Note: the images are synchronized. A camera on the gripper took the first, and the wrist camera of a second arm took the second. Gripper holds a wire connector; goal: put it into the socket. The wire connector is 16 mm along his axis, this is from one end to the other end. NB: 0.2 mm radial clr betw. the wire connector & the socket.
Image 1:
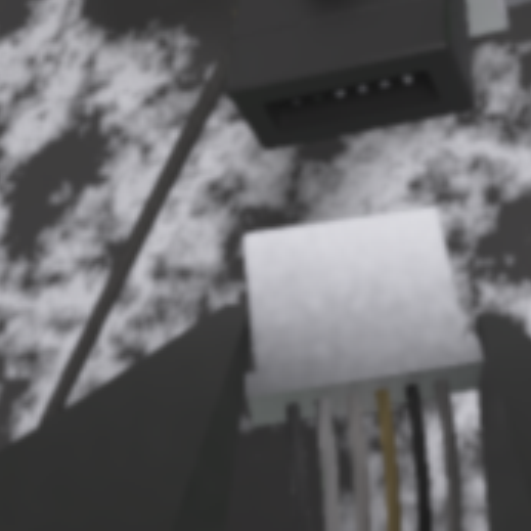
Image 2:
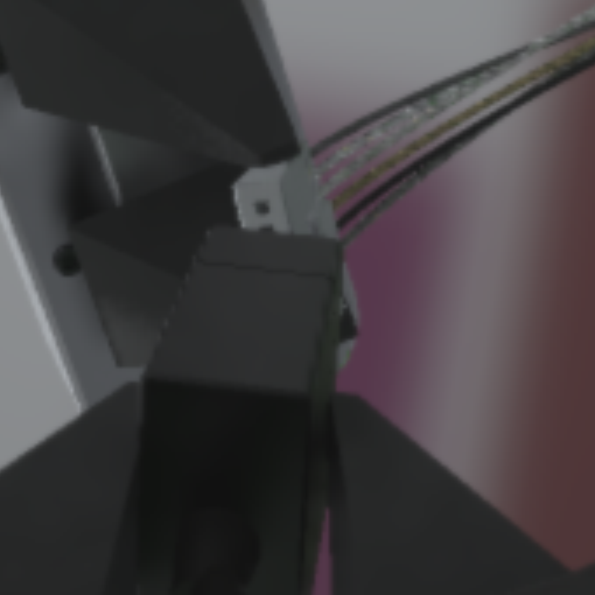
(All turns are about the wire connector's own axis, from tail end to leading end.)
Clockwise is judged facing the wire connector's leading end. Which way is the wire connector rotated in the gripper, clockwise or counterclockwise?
Clockwise
